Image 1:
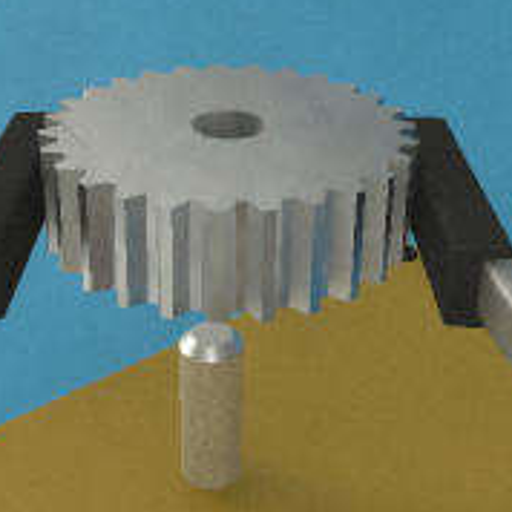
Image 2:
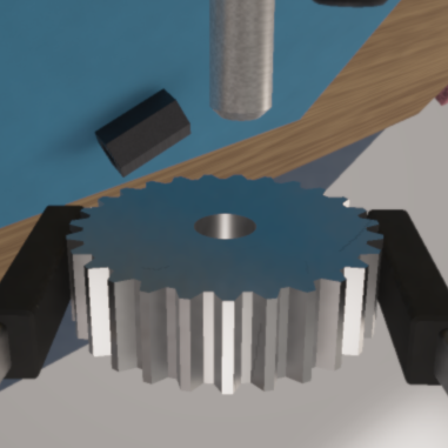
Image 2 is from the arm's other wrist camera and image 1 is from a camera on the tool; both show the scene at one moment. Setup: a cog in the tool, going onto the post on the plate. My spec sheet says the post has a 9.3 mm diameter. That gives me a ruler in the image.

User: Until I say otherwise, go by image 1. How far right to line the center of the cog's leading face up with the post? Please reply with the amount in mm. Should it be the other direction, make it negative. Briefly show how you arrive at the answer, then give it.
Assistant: Leading end at (227, 219), post at (211, 333)
Gap along the axis ≈ 18.2 mm
Pushed straight on, it lands at (226, 331)
Its miss has a component of 14.9 px right
Scale that way ≈ 6.95 px/mm
Offset = 14.9 / 6.95 = 2.1 mm
Answer: -2.1

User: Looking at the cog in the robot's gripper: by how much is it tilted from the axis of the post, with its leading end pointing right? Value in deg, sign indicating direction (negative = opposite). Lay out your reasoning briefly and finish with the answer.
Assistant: Leading end at (227, 219)
10 mm back along its center line: (228, 152)
If it were straight, that would be at (228, 152)
The difference has a component of 0.0 px right
At about 7.5 px/mm, that's 0.0 / 7.5 = 0.0 mm
Its back end leans asin(0.0 / 10) = 0° that way
Answer: 0

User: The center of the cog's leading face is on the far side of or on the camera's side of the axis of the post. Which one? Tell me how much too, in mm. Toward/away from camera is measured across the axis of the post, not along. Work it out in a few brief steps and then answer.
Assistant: Image 1: leading end at (227, 219), post at (211, 333)
Image 2: leading end at (225, 225), post at (240, 115)
Let g be the gap along the axis, d the offset away from image 1's camera, and s the offset to the right in image 1
s ≈ 2.1 mm
In image 1 it looks 15.1 mm out along the axis: 0.82 g + 0.57 d - 0.01 s = 15.1
In image 2 it looks 17.4 mm out along the axis: 0.97 g - 0.26 d = 17.4
Solving: g = 18.1 mm, d = 0.5 mm
Answer: far side, 0.5 mm

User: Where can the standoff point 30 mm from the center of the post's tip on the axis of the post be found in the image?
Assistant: (212, 141)

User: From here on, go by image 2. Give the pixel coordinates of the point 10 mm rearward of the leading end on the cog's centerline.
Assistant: (224, 282)

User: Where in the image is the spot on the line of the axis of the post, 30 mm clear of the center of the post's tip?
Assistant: (237, 294)

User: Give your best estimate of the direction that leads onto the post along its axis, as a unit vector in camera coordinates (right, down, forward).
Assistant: [0.01, -0.94, -0.35]

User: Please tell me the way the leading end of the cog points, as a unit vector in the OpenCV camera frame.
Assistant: [0.01, -0.94, -0.35]

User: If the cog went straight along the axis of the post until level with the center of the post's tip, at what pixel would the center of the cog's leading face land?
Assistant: (225, 114)
